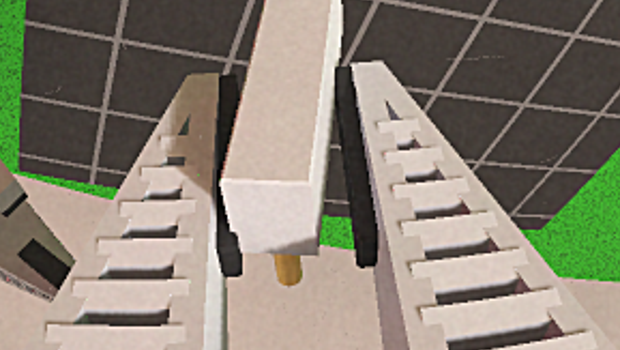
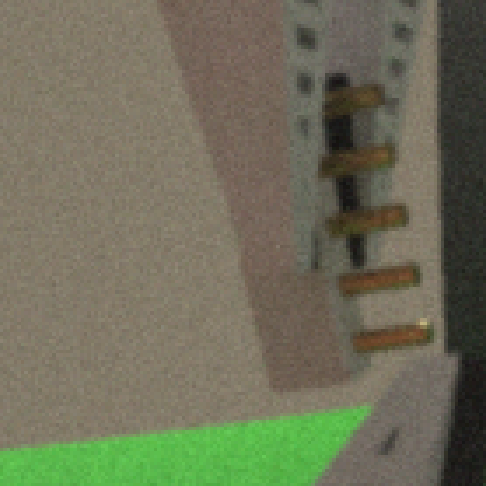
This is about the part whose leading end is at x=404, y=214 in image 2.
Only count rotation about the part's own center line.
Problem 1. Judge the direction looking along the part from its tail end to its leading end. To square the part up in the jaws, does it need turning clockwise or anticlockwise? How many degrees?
Anticlockwise, 10°
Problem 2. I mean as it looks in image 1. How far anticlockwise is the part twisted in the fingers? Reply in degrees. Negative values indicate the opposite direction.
-10
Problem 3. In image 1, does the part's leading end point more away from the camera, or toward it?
Away
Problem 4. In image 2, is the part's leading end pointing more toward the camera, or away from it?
Toward
